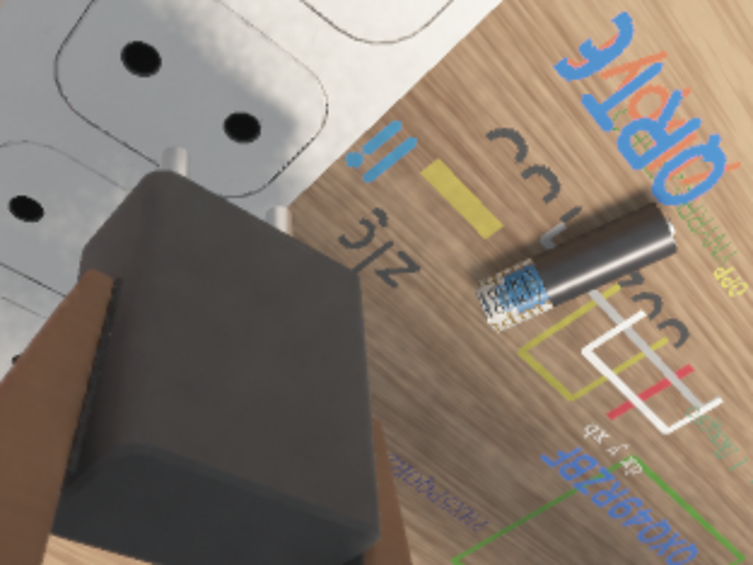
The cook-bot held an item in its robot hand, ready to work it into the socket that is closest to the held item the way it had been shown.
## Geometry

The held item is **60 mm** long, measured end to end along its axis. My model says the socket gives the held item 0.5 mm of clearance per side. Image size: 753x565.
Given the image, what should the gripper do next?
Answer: Tilt the item's rear end 4.4 deg left, pivoting on its tip. Move the item 8.0 mm left and 4.4 mm toward the camera. Then push it straight in.
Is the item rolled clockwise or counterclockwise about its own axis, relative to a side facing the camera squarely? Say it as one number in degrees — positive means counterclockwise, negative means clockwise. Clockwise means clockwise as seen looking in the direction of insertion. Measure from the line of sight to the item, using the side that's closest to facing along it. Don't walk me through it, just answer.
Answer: -32.7
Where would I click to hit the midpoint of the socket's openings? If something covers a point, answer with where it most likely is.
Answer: [193, 94]
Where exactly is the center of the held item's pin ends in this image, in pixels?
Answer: [229, 186]
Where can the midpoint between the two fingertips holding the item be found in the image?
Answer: [233, 364]
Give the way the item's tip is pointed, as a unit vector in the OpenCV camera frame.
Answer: [-0.07, -0.79, 0.61]
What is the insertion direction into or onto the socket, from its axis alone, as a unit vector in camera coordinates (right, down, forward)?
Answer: [0.00, -0.77, 0.64]
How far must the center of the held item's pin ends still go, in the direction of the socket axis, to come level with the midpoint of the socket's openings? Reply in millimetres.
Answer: 14.8 mm
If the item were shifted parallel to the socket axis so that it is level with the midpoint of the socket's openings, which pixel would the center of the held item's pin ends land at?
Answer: [238, 129]
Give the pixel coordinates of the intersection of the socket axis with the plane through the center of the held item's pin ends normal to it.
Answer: [181, 151]
